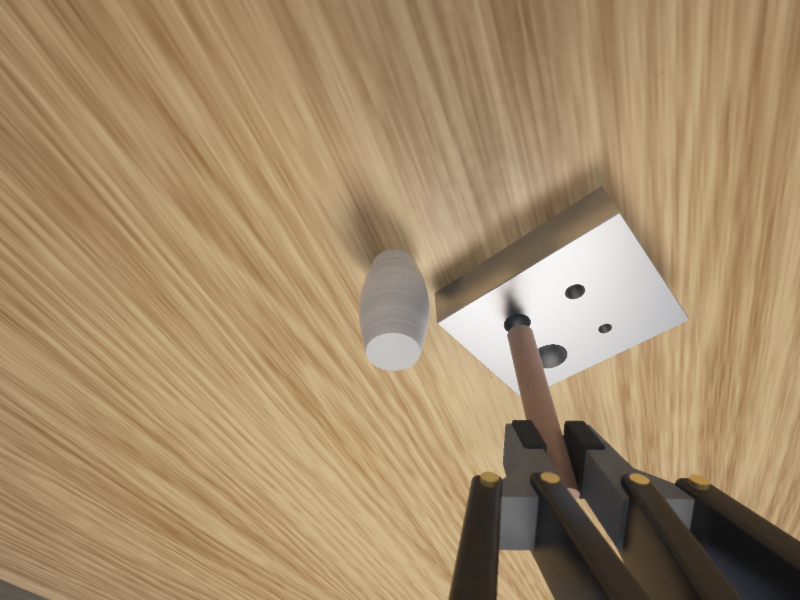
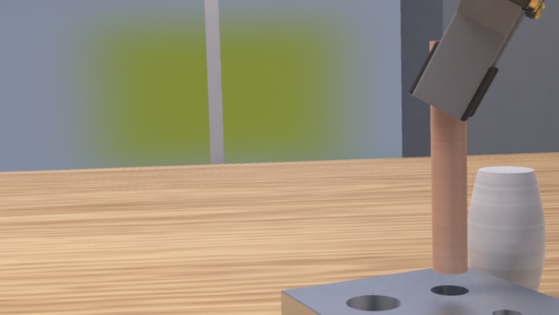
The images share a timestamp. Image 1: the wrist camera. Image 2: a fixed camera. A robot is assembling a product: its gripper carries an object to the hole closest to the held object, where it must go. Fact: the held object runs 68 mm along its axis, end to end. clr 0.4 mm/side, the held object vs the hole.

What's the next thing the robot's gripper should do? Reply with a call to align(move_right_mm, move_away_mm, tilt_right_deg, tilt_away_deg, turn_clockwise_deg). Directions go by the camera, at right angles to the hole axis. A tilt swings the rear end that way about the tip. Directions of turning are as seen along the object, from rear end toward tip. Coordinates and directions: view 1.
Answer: align(0.0, 0.2, 0, 0, 0)
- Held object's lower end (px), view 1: (520, 334)
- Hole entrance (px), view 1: (517, 323)
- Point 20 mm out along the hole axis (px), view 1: (526, 360)
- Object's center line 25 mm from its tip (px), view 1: (532, 382)
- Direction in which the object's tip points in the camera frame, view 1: [0.01, -0.65, 0.76]
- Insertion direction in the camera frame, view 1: [0.00, -0.65, 0.76]
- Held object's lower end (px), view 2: (450, 270)
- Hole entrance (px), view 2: (449, 290)
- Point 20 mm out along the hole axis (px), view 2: (449, 224)
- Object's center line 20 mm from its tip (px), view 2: (449, 203)
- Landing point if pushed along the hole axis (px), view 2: (450, 290)
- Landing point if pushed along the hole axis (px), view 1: (517, 323)
